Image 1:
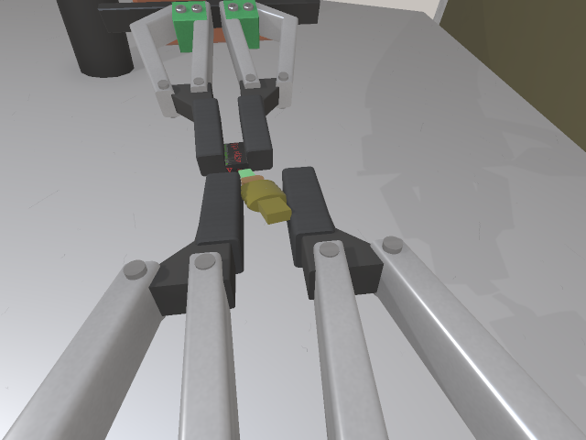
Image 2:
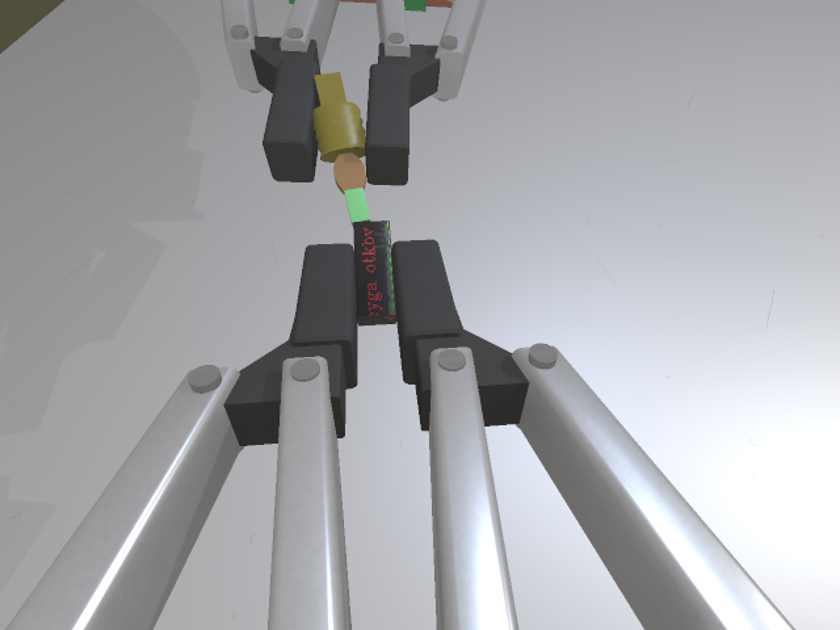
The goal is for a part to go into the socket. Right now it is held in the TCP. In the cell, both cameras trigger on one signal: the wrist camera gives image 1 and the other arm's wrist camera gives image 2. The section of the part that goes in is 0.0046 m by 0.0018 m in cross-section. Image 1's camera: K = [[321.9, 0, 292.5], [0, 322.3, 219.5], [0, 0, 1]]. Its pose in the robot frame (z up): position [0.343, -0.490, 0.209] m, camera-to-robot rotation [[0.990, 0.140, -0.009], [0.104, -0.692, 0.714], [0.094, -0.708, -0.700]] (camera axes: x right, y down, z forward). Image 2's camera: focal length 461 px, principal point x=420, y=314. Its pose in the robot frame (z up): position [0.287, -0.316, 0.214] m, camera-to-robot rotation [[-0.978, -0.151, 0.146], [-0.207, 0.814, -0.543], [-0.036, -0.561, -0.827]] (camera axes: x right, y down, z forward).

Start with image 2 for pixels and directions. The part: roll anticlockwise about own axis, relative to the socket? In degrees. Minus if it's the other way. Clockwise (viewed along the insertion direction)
0
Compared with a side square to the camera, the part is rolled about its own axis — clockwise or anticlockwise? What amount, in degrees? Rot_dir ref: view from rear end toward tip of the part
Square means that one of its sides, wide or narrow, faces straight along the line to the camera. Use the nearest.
Hard to tell from this view: somewhere between 8 degrees clockwise and 21 degrees anticlockwise. A closer look or another angle would help.
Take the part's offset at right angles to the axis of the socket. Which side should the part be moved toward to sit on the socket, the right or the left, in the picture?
right
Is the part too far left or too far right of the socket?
left
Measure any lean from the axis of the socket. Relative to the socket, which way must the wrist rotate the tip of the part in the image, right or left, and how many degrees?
Left, 9 degrees
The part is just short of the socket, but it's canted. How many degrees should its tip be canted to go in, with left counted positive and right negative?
+9°
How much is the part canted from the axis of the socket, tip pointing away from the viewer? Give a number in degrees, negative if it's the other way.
6
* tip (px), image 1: x=244, y=171
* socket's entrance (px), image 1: x=237, y=171
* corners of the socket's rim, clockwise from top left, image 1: x=230, y=169, x=243, y=168, x=244, y=173, x=231, y=174
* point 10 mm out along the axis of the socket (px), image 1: x=239, y=182
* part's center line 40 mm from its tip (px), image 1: x=276, y=212
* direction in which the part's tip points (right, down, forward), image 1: [-0.35, -0.41, 0.84]
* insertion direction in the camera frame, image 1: [-0.20, -0.53, 0.82]
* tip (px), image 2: x=361, y=222
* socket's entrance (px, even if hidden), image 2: x=371, y=227
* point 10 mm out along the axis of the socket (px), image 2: x=369, y=193
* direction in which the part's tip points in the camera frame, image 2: [0.24, 0.94, -0.24]
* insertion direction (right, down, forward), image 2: [0.09, 0.93, -0.37]
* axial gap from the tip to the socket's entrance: 1.5 mm
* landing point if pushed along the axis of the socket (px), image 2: x=361, y=227
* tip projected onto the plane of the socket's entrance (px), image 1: x=244, y=170
